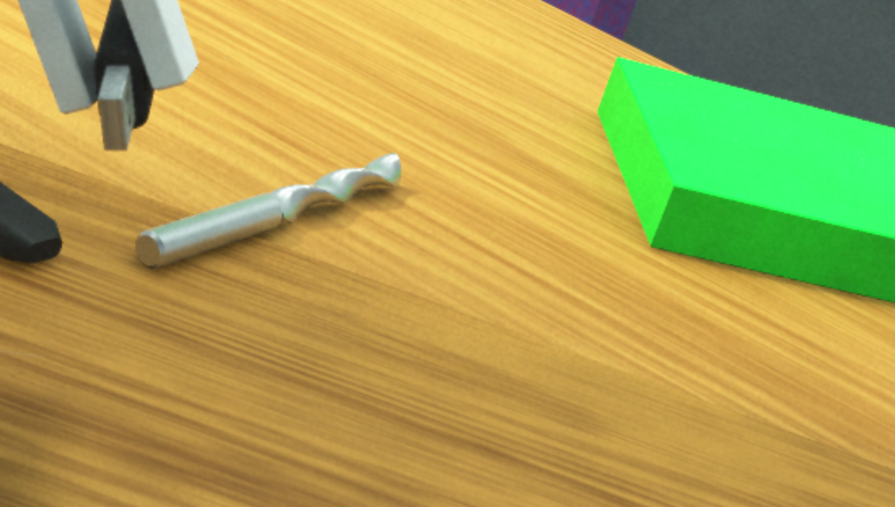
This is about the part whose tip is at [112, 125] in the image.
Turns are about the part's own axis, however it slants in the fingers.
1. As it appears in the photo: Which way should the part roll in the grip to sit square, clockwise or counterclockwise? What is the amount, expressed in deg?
18 degrees counterclockwise

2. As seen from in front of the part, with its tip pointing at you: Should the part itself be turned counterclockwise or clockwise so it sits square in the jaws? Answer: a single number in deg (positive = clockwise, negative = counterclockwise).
-18

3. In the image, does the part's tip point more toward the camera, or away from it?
toward
